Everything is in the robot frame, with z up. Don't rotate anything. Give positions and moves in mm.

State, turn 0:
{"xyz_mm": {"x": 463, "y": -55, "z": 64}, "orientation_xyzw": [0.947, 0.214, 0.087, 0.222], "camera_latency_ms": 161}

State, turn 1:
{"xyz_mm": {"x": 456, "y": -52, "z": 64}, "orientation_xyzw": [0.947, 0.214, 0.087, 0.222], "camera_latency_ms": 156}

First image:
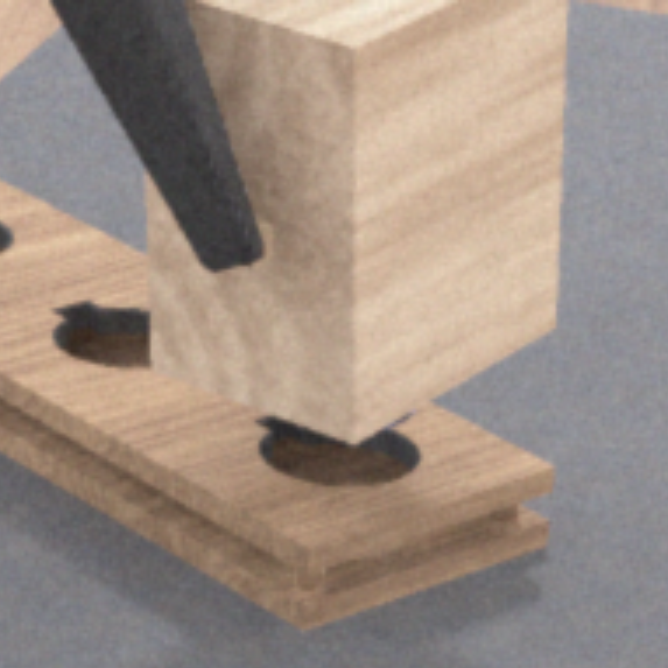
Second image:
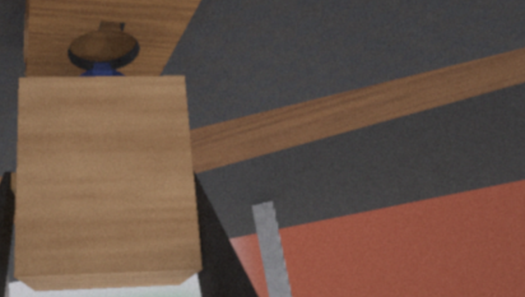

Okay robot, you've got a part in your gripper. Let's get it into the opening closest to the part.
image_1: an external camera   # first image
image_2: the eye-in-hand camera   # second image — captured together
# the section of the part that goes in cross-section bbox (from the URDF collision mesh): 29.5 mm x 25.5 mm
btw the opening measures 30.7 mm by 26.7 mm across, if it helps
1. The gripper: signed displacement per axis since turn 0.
{"x": -7, "y": 3, "z": 0}
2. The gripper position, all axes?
{"x": 456, "y": -52, "z": 64}
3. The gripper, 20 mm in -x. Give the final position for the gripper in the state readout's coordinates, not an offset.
{"x": 436, "y": -52, "z": 64}
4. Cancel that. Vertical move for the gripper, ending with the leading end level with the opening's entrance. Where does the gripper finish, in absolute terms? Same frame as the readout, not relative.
{"x": 456, "y": -52, "z": 53}
